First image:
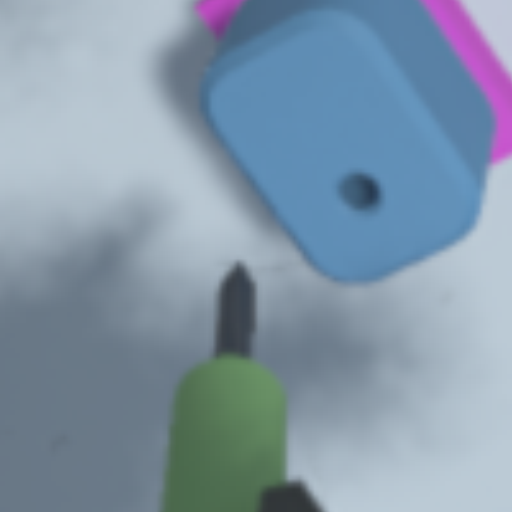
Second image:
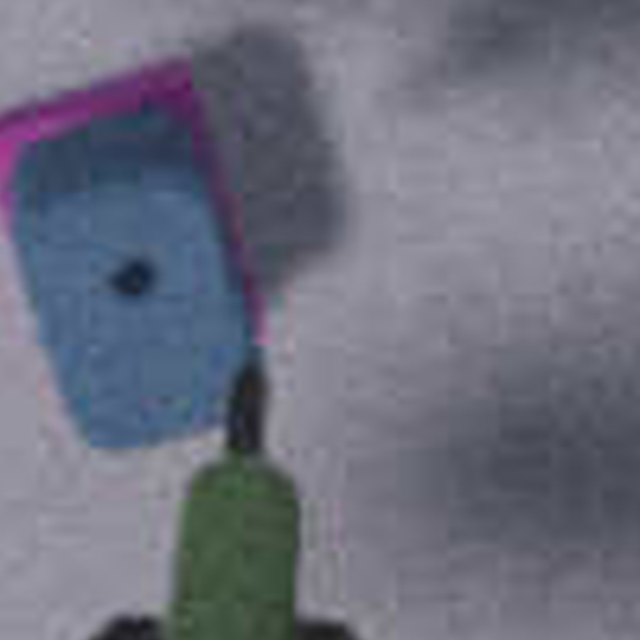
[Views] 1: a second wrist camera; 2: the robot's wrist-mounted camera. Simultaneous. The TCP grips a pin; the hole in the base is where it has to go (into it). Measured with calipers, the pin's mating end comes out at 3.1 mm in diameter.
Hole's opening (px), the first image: (357,195)
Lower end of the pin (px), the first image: (239,262)
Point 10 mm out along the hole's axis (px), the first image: (340,252)
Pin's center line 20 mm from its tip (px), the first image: (231,387)
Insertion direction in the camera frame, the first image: [0.21, -0.43, 0.88]
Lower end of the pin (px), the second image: (250,358)
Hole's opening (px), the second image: (136,280)
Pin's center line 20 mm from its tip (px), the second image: (242,486)
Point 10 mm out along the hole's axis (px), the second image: (148,331)
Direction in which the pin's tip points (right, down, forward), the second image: [0.04, -0.38, 0.93]
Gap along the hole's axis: 12.0 mm
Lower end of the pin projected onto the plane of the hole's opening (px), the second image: (230,295)
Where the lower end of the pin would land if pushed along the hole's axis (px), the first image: (265,194)
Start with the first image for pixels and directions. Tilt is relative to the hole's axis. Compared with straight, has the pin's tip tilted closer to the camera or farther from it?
Farther from the camera.
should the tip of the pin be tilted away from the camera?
no
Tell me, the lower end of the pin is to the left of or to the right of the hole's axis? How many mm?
7.9 mm left
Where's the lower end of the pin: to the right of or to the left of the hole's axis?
Left
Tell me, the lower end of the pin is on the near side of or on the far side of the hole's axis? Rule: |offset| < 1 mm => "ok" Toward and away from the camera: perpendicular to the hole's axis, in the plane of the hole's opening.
Far side
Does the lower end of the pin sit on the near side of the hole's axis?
No
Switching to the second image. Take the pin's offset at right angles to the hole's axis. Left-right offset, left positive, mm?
-7.5 mm
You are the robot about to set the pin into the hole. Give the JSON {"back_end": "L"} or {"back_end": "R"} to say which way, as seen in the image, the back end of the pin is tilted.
{"back_end": "L"}
